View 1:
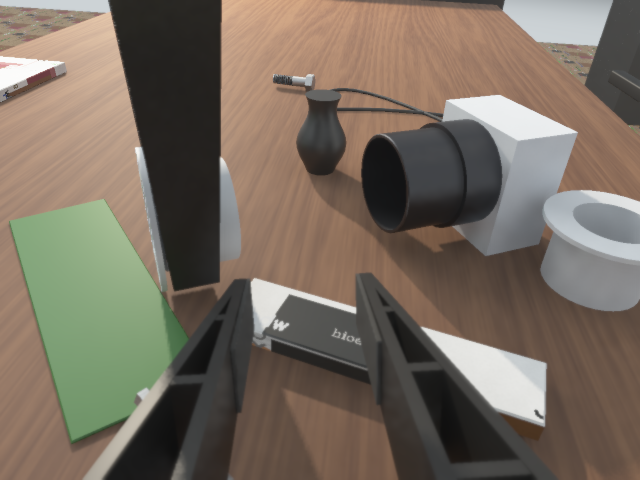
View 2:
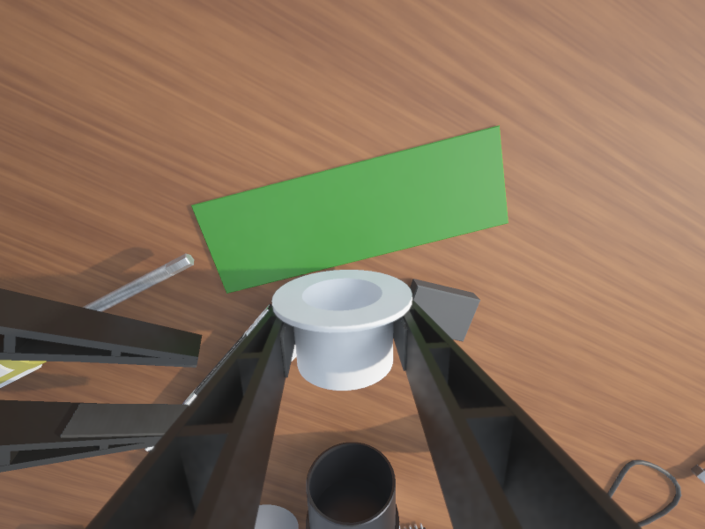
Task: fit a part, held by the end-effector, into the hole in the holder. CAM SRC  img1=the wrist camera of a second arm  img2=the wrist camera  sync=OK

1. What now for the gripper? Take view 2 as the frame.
It's lined up and straight, so push it straight in.
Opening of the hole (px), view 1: (382, 184)
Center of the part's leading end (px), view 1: (228, 208)
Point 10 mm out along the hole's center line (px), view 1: (361, 187)
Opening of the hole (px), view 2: (350, 478)
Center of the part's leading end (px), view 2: (345, 358)
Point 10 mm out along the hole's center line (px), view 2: (350, 462)
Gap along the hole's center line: 66.8 mm
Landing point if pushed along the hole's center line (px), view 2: (350, 478)
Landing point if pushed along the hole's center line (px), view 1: (382, 184)
